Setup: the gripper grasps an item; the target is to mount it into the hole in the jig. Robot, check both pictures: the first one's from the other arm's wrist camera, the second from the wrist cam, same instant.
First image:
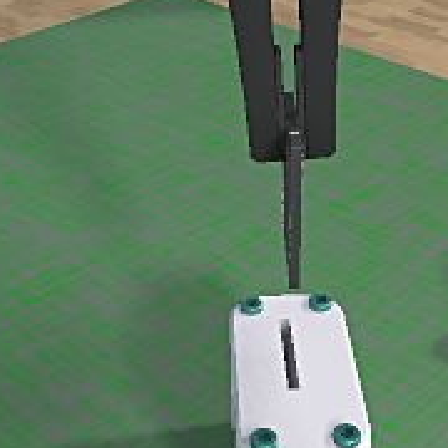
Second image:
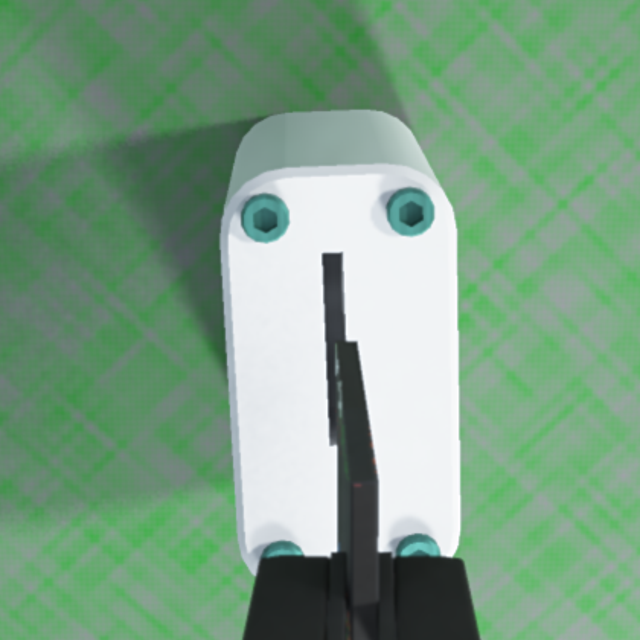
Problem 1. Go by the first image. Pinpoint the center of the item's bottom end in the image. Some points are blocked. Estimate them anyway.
[290, 255]
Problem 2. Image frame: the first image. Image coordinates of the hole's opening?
[288, 352]
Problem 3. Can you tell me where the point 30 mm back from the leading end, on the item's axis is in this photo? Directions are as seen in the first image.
[292, 127]
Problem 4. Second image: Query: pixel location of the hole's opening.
[336, 350]
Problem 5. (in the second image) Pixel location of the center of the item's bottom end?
[347, 454]
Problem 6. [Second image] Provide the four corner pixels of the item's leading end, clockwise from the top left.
[335, 340], [357, 339], [357, 564], [336, 565]
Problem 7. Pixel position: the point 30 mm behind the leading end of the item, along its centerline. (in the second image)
[363, 615]
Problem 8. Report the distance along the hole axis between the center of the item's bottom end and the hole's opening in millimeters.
27.8 mm
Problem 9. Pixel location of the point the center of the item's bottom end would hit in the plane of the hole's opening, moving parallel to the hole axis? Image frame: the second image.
[337, 359]
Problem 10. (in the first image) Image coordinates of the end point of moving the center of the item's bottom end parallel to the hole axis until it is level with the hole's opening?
[289, 355]
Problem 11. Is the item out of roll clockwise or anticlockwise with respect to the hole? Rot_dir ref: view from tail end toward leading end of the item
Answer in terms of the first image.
Clockwise
